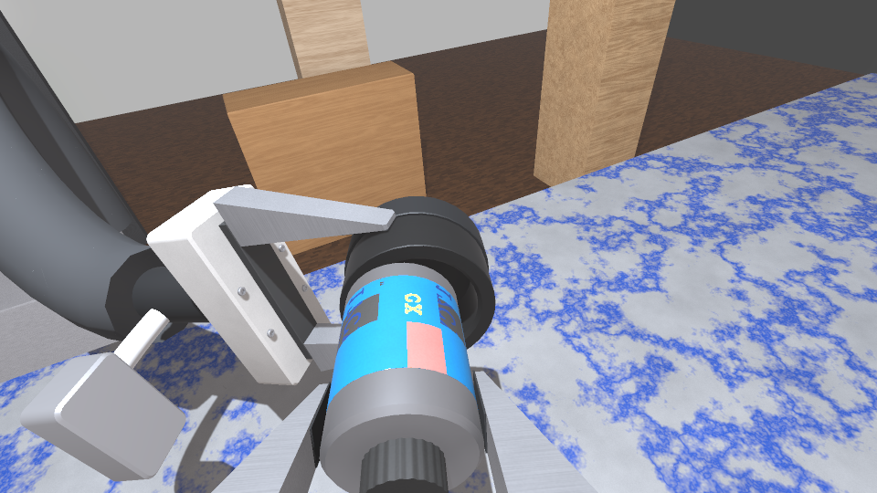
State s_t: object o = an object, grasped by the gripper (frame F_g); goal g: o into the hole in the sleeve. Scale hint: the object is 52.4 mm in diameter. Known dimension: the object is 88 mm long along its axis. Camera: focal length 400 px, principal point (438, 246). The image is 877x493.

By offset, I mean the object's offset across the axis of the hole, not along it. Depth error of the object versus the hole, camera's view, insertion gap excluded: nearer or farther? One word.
nearer
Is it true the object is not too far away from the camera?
Yes
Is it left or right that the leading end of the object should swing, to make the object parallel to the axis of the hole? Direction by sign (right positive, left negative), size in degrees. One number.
1
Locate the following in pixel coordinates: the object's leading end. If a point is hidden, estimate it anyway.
(402, 305)
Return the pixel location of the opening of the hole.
(418, 311)
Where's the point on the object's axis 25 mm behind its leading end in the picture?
(402, 344)
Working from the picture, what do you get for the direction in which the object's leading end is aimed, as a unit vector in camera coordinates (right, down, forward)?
[-0.08, -0.53, 0.85]
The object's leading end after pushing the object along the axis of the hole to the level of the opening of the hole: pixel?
(402, 300)
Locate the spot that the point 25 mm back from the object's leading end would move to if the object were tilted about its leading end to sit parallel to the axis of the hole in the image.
(401, 344)
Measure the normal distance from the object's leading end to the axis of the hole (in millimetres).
10.5 mm
